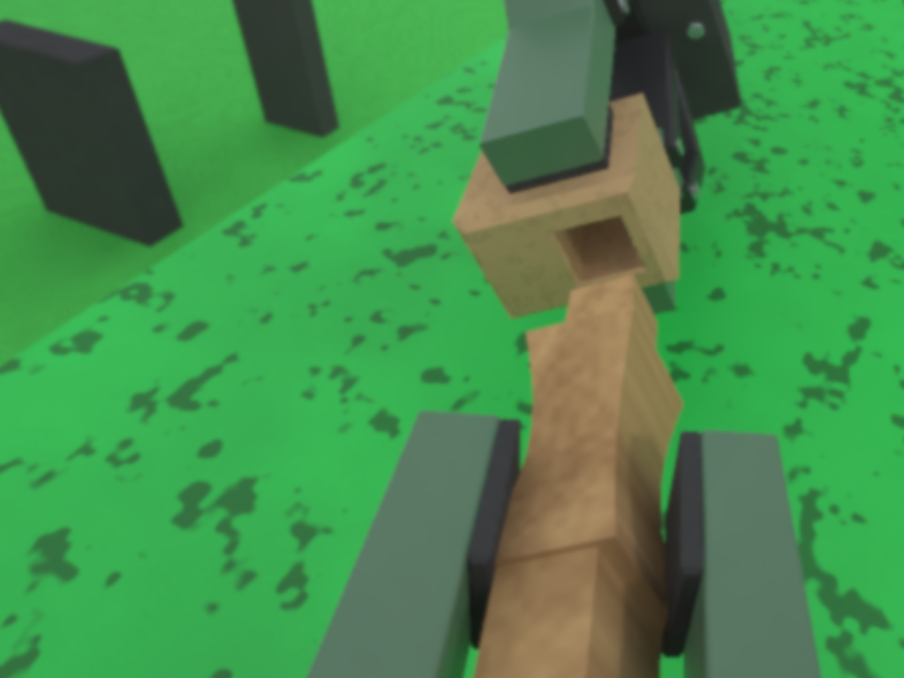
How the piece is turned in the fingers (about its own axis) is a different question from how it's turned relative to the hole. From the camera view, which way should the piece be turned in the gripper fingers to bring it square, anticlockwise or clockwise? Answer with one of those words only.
clockwise

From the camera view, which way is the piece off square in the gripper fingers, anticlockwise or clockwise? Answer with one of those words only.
anticlockwise

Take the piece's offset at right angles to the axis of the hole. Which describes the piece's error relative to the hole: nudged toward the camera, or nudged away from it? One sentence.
It's nudged away from the camera.

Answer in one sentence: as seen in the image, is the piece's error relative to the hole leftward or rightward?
Its error is rightward.

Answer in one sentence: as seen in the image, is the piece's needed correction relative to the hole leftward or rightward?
Its needed correction is leftward.

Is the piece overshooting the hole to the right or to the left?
right
